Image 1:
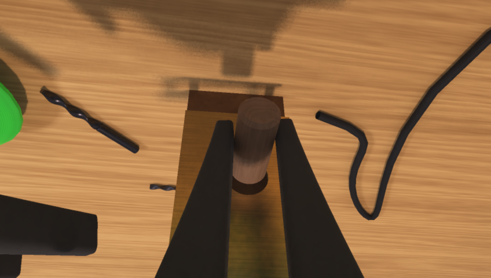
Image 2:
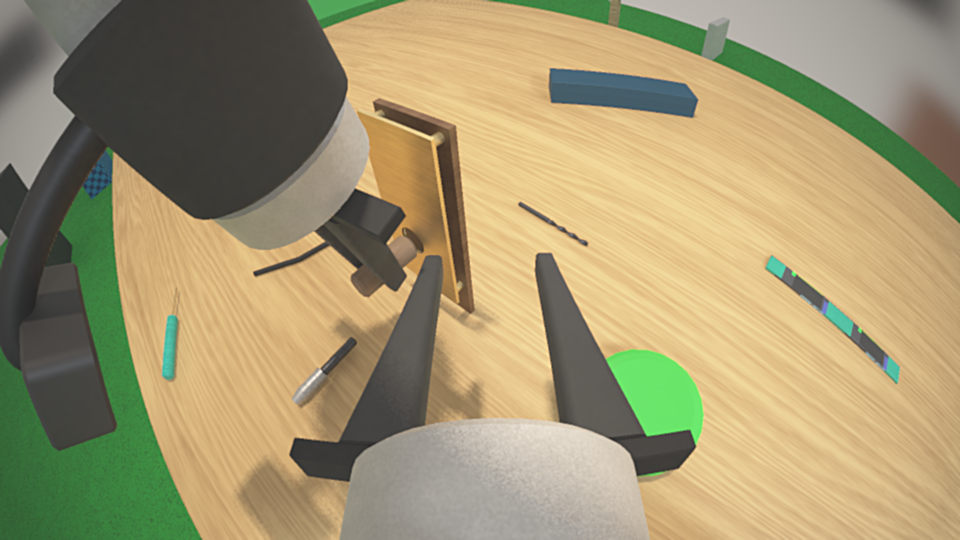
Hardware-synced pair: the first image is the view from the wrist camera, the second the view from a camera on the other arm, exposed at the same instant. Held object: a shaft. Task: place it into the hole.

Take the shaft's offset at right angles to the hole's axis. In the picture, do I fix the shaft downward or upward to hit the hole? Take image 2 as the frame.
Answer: Fix it upward in the picture.

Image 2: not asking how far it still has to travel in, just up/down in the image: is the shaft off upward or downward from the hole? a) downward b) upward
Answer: a

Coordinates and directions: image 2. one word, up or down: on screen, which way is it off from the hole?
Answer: down

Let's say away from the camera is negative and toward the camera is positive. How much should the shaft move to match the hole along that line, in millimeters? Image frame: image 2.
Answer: +0.8 mm

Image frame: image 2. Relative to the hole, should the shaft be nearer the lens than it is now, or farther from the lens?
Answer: Nearer
